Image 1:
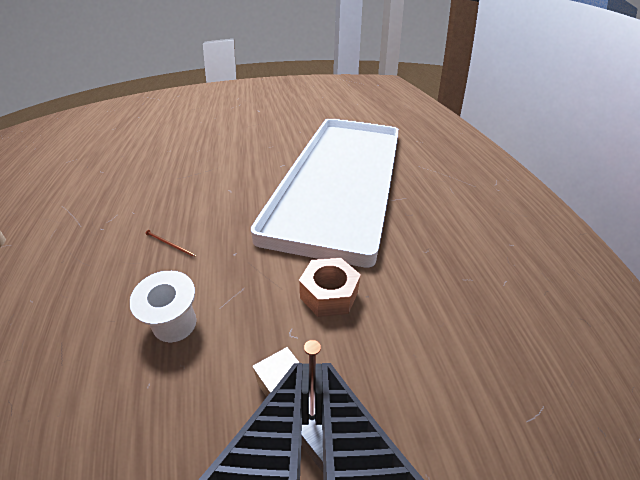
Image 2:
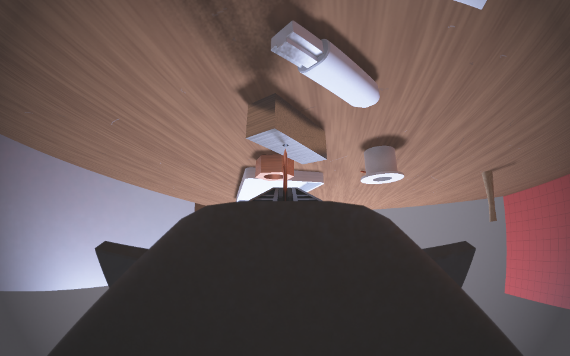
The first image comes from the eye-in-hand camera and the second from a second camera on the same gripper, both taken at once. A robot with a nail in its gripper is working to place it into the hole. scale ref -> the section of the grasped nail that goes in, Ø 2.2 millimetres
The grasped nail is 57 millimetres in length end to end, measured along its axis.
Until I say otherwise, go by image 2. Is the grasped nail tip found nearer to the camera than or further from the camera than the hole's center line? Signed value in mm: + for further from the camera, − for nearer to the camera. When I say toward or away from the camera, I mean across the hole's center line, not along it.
-0.4
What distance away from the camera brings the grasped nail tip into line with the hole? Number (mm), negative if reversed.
0.4
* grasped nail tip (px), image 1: (312, 415)
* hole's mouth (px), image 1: (311, 416)
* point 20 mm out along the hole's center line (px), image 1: (311, 398)
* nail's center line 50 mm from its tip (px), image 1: (312, 358)
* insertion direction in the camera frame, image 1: [-0.02, 0.76, 0.64]
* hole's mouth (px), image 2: (285, 145)
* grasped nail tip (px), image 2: (285, 148)
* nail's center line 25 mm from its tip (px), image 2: (285, 193)
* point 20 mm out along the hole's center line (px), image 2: (285, 179)
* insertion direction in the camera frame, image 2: [0.00, -0.97, 0.26]
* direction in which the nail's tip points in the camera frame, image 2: [0.00, -0.96, 0.26]
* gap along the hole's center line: 2.3 mm
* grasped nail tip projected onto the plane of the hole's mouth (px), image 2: (285, 145)
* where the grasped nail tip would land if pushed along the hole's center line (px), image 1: (312, 417)
